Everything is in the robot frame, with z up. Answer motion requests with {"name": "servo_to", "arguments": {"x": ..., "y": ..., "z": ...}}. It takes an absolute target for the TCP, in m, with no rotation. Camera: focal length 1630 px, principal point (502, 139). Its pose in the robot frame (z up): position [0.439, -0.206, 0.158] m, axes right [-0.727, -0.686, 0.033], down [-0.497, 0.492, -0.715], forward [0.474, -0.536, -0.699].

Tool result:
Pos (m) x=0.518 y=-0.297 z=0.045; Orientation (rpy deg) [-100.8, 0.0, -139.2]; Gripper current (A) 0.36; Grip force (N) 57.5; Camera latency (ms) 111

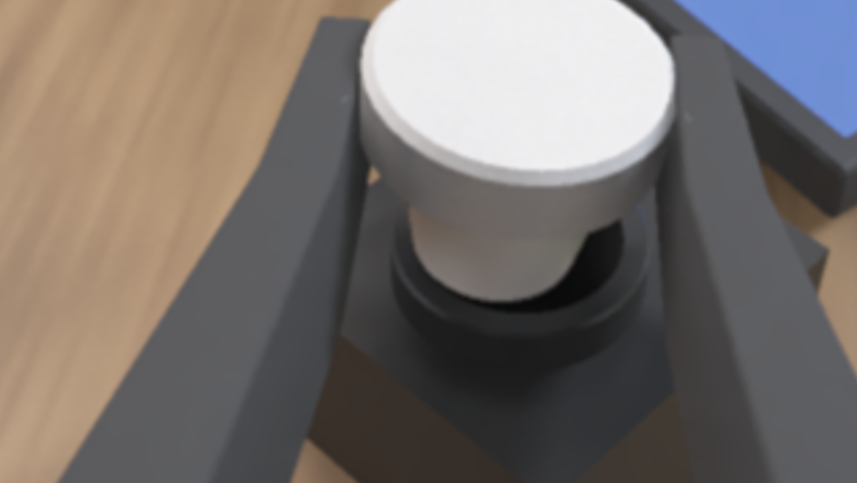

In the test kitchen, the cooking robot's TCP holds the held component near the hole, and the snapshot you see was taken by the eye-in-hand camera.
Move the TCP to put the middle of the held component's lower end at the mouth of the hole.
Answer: {"name": "servo_to", "arguments": {"x": 0.517, "y": -0.300, "z": 0.044}}

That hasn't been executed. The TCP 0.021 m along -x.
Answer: {"name": "servo_to", "arguments": {"x": 0.497, "y": -0.297, "z": 0.045}}
